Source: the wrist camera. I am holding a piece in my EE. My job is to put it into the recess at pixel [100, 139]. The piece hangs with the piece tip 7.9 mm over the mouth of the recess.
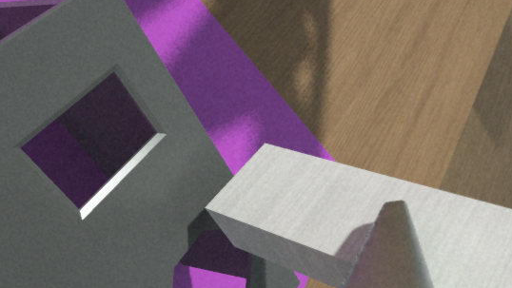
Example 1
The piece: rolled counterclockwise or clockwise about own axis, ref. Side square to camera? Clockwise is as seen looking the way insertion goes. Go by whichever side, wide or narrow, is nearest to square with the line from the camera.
clockwise

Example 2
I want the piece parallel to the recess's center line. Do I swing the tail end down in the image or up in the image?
up

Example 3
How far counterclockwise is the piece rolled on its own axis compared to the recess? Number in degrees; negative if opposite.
2

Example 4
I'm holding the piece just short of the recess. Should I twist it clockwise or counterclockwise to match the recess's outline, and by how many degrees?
Clockwise, 2 degrees.

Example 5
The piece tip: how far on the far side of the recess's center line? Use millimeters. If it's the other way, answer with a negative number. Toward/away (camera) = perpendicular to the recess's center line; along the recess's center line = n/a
38.4

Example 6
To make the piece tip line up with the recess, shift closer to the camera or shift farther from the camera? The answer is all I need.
closer

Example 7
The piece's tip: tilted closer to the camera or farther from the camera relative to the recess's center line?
farther

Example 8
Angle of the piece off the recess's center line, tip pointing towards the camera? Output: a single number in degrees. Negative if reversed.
-4

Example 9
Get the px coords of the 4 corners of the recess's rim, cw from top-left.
(22, 148), (116, 71), (160, 133), (82, 211)

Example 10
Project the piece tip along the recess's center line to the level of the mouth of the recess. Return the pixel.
(225, 190)
